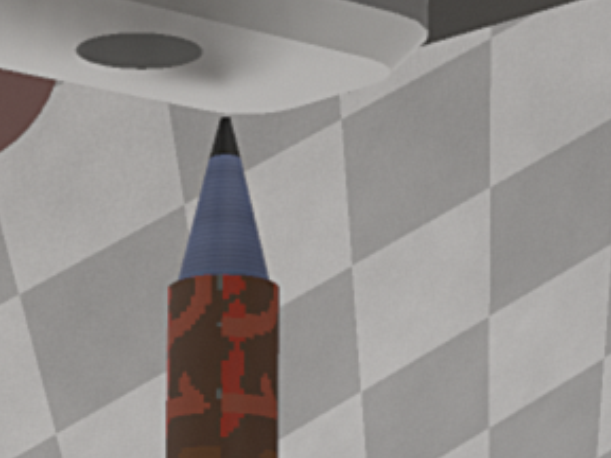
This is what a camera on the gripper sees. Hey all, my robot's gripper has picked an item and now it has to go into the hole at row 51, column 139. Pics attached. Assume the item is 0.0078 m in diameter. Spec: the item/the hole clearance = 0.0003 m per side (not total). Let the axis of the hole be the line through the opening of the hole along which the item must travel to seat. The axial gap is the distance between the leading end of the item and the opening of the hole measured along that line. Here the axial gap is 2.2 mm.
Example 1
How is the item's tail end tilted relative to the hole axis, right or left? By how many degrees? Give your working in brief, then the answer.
Leading end at (225, 118)
20 mm back along its center line: (222, 397)
If it were straight, that would be at (217, 401)
The difference has a component of 4.3 px right
At about 14.42 px/mm, that's 4.3 / 14.42 = 0.3 mm
Its tail end leans asin(0.3 / 20) = 1° that way, so its leading end points left
=> right, 1 degree
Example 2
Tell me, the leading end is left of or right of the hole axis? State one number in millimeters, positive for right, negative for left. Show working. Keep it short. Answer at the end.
Leading end at (225, 118), hole at (139, 51)
Gap along the axis ≈ 2.2 mm
Pushed straight in, it lands at (226, 86)
Its miss has a component of 88.2 px right
Scale that way ≈ 14.73 px/mm
Offset = 88.2 / 14.73 = 6.0 mm
=> 6.0
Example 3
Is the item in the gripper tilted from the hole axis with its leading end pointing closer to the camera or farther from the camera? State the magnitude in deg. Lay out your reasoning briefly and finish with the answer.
Leading end at (225, 118)
20 mm back along its center line: (222, 397)
If it were straight, that would be at (217, 401)
The difference has a component of 2.7 px closer to the camera
At about 1.28 px/mm, that's 2.7 / 1.28 = 2.1 mm
Its tail end leans asin(2.1 / 20) = 6° that way, so its leading end points farther from the camera
=> farther, 6 degrees
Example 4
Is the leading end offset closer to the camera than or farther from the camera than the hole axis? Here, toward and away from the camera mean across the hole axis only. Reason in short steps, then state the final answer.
Leading end at (225, 118), hole at (139, 51)
Gap along the axis ≈ 2.2 mm
Pushed straight in, it lands at (226, 86)
Its miss has a component of 34.3 px farther from the camera
Scale that way ≈ 4.1 px/mm
Offset = 34.3 / 4.1 = 8.4 mm
=> farther
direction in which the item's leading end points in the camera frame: [0.02, -0.99, 0.11]
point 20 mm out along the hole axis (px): (130, 355)
